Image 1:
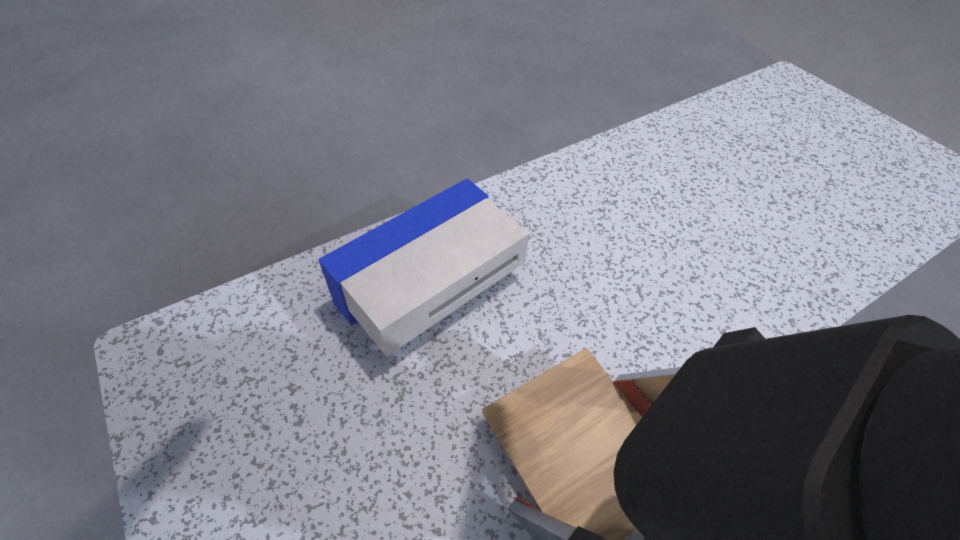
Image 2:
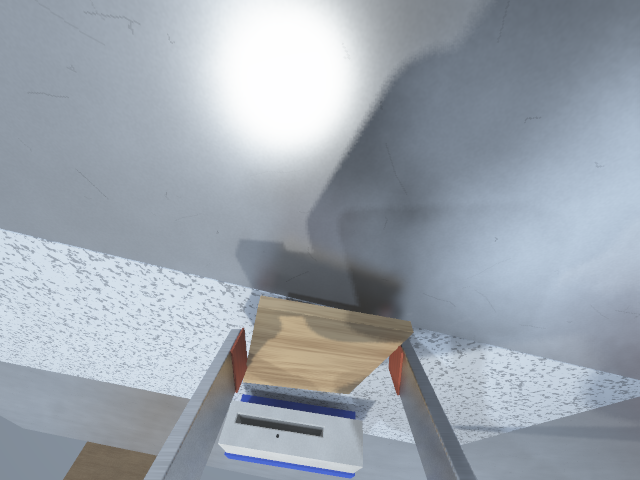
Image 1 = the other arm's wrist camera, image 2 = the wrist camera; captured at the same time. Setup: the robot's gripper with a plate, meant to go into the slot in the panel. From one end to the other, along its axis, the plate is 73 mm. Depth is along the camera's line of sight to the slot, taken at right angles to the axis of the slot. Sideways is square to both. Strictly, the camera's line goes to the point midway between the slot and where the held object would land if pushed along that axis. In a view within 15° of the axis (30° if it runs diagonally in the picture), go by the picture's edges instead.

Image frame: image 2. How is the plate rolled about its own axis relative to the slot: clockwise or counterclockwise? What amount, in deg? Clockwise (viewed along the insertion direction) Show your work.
Across its leading end, its midline runs from (243, 377) to (348, 389)
Matched to the slot, that would run from (245, 372) to (348, 395)
So it's rolled about 5° counterclockwise
So: Counterclockwise, 5 degrees

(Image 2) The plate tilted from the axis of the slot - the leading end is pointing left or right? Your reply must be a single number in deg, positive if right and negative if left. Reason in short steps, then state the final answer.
Leading end at (297, 383)
50 mm back along its center line: (322, 343)
If it were straight, that would be at (301, 342)
The difference has a component of 21.2 px right
At about 2.34 px/mm, that's 21.2 / 2.34 = 9.1 mm
Its back end leans asin(9.1 / 50) = 10° that way, so its leading end points left
So: -10

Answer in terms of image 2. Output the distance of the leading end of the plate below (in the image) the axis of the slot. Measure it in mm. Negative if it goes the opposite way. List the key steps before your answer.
Leading end at (297, 383), slot at (279, 424)
Gap along the axis ≈ 55.0 mm
Pushed straight in, it lands at (295, 411)
Its miss has a component of 13.8 px toward the top of the picture
Scale that way ≈ 1.74 px/mm
Offset = 13.8 / 1.74 = 7.9 mm
So: -7.9

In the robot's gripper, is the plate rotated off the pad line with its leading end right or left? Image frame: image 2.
Left

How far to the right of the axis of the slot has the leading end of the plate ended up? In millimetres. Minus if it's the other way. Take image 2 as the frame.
10.1
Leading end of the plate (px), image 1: (535, 379)
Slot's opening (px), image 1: (475, 285)
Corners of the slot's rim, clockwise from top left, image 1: (429, 313), (518, 254), (517, 260), (430, 319)
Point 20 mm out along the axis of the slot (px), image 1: (501, 310)
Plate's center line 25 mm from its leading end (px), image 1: (566, 424)
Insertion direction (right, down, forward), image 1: [-0.65, -0.60, 0.46]
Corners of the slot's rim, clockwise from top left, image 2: (237, 413), (323, 427), (322, 436), (235, 422)
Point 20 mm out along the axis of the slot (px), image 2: (279, 417)
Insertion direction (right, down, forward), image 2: [-0.09, 0.74, 0.67]
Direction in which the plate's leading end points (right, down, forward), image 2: [-0.27, 0.72, 0.64]
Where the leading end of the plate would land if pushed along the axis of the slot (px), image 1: (462, 304)
